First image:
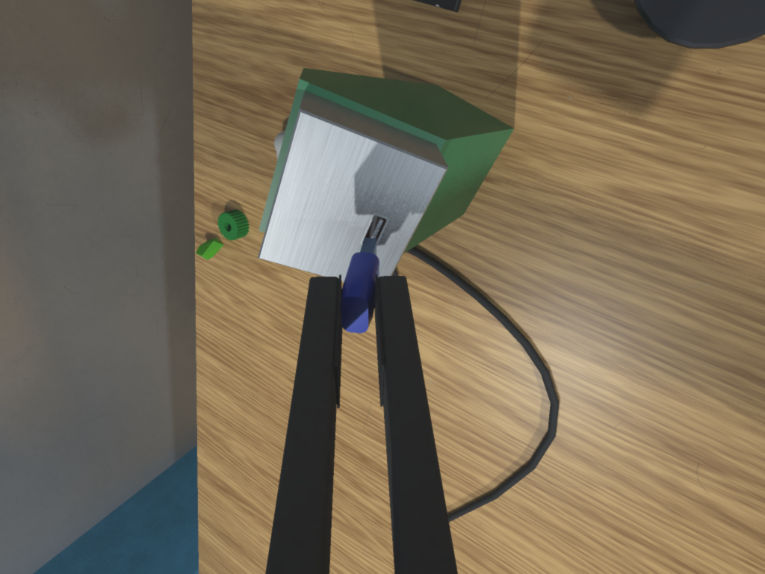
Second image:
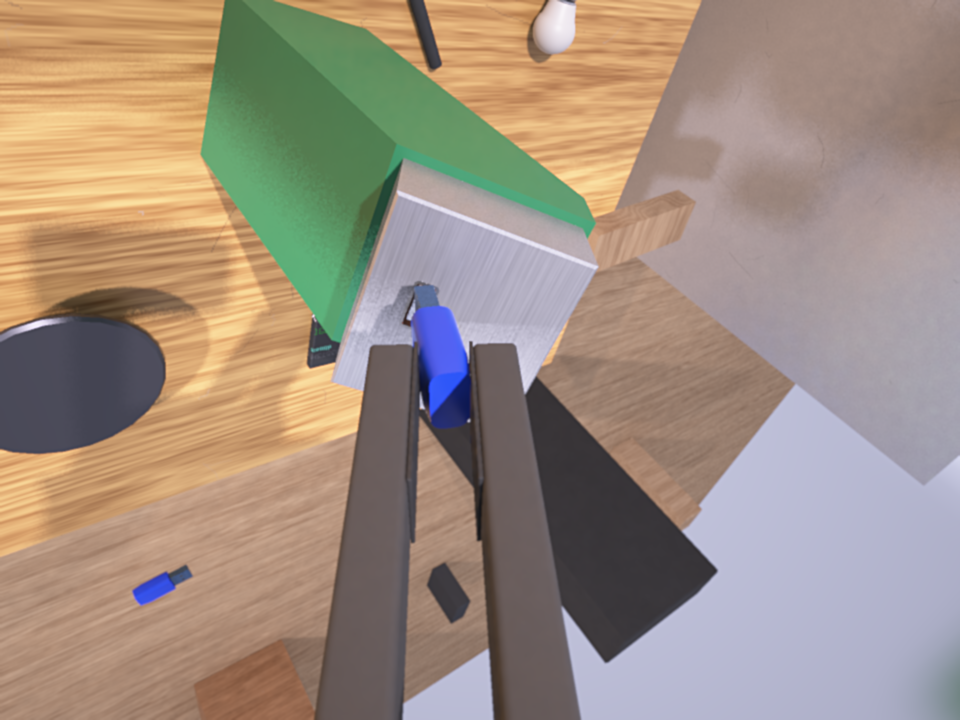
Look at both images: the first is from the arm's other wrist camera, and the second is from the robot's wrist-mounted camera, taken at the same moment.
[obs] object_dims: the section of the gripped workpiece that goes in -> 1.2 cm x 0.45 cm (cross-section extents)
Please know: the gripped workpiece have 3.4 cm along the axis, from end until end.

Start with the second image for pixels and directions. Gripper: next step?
Tilt the gripped workpiece's back end 11° left, pivoting on its leading end. Turn it 21° clockwise, as seen from its back end. Move the gripped workpiece 1 mm left and 4 mm away from the camera. Then guide it straight in.
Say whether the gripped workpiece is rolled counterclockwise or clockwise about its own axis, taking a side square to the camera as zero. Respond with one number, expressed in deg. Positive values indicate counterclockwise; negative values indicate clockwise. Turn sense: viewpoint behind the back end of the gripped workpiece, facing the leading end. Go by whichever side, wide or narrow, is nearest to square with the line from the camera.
-12
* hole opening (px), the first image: (374,231)
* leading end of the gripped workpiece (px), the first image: (370,252)
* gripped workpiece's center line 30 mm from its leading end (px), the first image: (356,306)
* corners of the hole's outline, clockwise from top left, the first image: (374,214), (387,219), (374,247), (361,243)
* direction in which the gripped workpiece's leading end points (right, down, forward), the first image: [0.11, -0.60, 0.80]
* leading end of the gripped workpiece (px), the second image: (424,307)
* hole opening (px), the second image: (418,307)
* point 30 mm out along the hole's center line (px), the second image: (411,381)
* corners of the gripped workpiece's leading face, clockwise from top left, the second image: (413,285), (433,284), (434,328), (415,330)
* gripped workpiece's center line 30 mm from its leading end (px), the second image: (446,388)
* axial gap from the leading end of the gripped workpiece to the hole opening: 7 mm
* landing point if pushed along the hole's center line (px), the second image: (425,292)
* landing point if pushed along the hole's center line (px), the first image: (369,241)
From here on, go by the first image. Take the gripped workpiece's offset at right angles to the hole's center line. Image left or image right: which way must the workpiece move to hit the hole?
Image right
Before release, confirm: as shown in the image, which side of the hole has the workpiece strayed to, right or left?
Left
